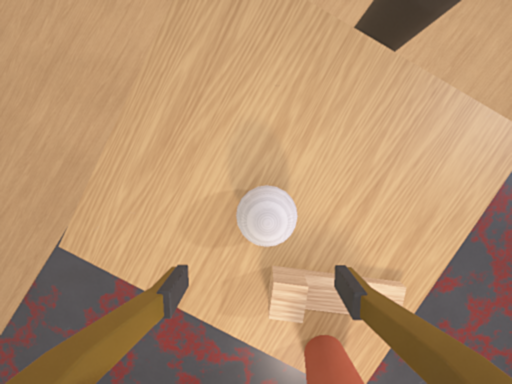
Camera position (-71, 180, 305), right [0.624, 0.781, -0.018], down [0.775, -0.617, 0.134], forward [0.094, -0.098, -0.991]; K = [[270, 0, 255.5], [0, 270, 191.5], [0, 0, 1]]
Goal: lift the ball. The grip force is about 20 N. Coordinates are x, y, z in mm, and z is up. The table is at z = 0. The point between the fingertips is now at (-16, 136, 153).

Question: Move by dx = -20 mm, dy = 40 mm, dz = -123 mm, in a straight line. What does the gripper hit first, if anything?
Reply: Nothing

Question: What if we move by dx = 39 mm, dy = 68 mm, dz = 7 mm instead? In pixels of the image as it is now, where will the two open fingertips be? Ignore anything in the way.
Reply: (322, 261) and (479, 261)

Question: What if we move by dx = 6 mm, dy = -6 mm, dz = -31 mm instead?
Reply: (199, 267) and (320, 268)

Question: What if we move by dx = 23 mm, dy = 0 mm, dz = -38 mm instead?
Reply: (222, 276) and (338, 276)

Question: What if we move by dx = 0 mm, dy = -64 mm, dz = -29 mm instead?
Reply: (132, 309) and (251, 310)

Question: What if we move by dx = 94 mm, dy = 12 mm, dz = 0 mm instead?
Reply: (300, 377) and (440, 378)

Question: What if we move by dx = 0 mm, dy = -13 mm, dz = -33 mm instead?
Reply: (186, 266) and (306, 266)

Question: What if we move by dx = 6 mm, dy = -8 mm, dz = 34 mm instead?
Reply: (165, 326) and (347, 328)

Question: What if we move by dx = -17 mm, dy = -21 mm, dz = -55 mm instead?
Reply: (173, 245) and (281, 245)
